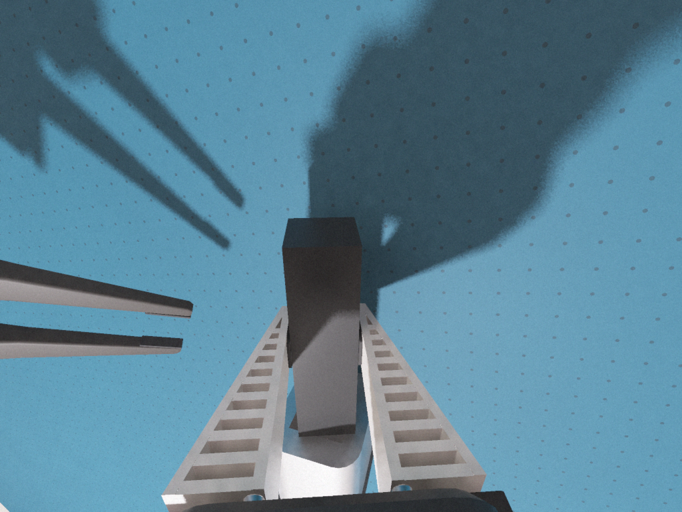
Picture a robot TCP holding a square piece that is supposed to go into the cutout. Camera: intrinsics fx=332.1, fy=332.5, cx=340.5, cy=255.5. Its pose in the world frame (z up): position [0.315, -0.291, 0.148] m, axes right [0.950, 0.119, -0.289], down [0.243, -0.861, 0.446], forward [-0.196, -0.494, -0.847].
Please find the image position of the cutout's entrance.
[324, 411]
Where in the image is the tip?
[326, 410]
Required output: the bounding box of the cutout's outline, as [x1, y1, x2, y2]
[288, 384, 356, 443]
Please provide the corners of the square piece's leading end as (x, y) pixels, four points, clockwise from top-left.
[301, 390], [350, 387], [355, 433], [298, 436]
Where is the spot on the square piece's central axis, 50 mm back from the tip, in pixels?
[324, 340]
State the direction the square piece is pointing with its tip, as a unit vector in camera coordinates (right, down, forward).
[0.00, 0.88, 0.47]
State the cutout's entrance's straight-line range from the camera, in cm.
20.3 cm
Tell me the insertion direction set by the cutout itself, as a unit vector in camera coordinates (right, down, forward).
[0.00, 0.88, 0.47]
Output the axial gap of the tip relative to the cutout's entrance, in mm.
1.3 mm
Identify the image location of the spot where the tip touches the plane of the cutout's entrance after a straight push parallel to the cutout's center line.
[326, 412]
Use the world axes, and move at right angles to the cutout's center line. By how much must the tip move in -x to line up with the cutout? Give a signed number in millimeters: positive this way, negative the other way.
1.2
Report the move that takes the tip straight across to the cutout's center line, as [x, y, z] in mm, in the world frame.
[-1.2, -0.2, -0.1]
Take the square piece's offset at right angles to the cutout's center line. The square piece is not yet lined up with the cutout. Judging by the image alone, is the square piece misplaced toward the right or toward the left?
Toward the right
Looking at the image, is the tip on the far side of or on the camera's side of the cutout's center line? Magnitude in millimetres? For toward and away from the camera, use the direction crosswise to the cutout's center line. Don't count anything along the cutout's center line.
Camera's side, 0.5 mm
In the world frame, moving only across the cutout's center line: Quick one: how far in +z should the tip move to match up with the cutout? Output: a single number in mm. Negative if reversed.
-0.1
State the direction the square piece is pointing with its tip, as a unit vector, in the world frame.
[0.12, -0.99, 0.00]
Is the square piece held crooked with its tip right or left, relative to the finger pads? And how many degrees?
0 degrees
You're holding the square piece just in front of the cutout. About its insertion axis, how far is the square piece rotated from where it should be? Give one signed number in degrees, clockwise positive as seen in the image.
-20°
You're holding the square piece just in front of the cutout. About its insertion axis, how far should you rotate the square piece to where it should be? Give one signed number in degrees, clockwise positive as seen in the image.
+20°
